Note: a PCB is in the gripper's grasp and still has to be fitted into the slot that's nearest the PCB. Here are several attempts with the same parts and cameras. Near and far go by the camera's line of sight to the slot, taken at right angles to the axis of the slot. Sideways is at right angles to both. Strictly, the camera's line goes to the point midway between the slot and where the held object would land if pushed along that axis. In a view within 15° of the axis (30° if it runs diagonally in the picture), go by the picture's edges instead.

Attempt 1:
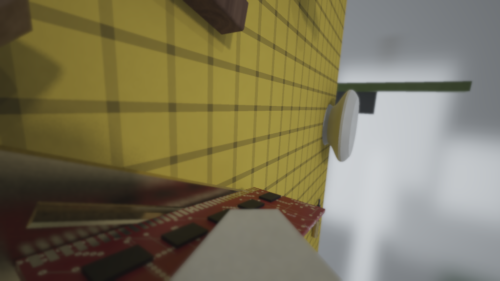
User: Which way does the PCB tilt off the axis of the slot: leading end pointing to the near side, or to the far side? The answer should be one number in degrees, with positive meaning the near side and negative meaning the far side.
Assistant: -1
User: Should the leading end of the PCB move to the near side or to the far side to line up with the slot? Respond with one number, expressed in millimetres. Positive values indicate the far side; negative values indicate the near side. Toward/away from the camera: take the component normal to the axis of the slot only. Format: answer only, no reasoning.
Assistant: 2.6
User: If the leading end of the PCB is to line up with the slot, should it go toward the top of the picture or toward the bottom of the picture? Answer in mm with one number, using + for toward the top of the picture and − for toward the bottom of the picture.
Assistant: -1.4
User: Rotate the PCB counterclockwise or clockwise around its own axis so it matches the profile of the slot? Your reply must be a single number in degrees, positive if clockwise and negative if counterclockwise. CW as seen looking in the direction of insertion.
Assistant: 16
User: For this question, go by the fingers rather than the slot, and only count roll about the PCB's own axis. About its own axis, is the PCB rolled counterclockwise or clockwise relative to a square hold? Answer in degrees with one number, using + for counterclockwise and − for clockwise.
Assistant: -13
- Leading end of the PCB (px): (191, 208)
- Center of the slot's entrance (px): (192, 213)
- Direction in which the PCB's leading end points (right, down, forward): [-0.84, -0.14, 0.53]

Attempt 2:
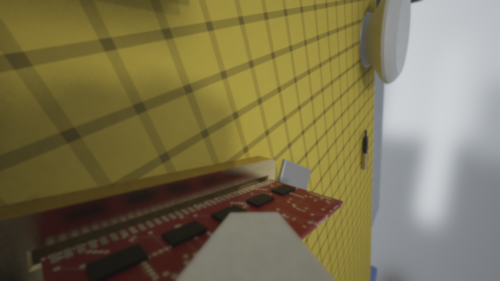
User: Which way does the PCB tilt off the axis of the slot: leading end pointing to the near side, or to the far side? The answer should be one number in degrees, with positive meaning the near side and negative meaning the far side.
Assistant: -1
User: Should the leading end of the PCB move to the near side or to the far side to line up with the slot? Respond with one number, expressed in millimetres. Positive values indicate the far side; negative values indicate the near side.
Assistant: -0.3
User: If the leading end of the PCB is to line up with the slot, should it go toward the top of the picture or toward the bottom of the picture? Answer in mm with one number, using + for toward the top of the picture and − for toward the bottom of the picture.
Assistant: -0.2
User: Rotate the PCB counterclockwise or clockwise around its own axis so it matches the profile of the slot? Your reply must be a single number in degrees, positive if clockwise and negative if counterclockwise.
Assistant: 0
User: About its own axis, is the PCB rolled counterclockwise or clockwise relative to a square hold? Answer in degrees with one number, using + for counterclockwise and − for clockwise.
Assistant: -6
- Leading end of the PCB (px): (201, 204)
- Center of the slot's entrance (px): (197, 203)
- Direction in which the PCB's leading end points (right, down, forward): [-0.74, -0.12, 0.66]

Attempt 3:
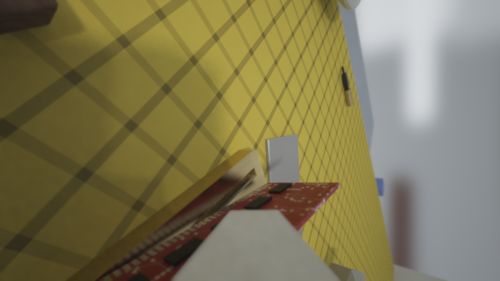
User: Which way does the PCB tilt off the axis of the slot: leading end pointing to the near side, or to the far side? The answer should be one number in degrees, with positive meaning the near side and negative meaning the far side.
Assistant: -8
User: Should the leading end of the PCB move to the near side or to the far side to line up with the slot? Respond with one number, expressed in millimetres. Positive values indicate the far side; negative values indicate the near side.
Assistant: -0.6
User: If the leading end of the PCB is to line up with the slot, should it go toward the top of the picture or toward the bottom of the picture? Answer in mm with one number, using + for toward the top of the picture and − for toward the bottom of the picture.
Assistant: -4.2
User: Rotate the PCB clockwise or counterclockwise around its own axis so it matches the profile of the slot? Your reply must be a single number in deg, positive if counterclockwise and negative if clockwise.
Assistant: 14
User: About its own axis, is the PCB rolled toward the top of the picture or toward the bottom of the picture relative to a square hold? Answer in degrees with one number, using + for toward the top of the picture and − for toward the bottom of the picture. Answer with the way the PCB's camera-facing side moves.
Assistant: -1
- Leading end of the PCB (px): (201, 223)
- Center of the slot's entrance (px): (190, 234)
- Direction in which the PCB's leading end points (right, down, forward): [-0.73, 0.14, 0.67]
